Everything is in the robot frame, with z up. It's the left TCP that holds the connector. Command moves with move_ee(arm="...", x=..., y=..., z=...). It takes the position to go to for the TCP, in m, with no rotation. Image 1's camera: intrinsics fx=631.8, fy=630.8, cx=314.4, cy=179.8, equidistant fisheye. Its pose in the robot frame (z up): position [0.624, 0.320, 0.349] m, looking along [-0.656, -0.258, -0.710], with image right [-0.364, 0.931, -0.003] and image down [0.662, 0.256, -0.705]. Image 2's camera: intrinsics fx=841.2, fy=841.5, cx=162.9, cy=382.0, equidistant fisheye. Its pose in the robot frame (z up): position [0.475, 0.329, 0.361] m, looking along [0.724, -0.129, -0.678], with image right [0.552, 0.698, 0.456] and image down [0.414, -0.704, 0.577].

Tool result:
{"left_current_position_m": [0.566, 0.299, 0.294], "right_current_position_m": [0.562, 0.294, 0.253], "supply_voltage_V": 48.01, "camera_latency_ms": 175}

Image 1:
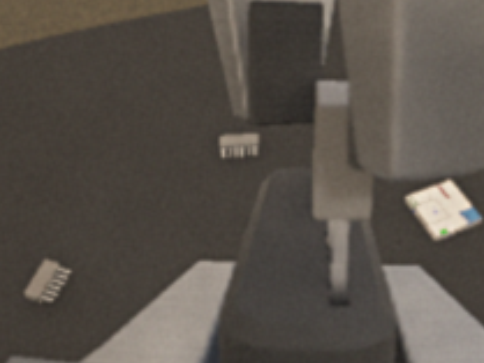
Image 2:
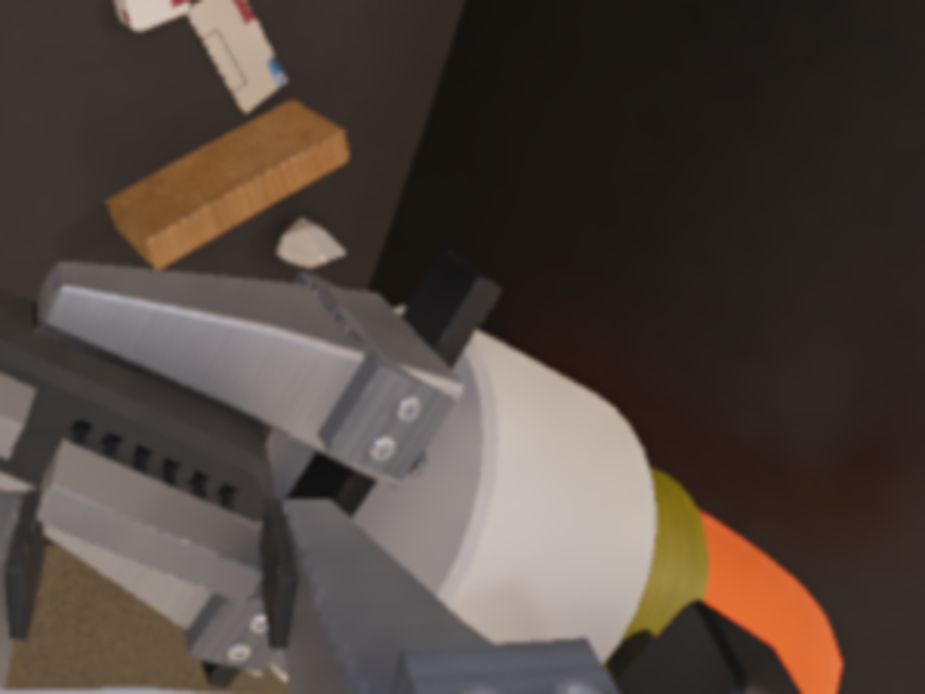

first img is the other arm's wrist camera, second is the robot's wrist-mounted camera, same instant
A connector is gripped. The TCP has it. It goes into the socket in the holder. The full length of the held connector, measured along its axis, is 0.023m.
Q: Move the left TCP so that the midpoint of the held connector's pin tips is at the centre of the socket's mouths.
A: move_ee(arm="left", x=0.566, y=0.299, z=0.294)
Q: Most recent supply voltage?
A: 48.01 V
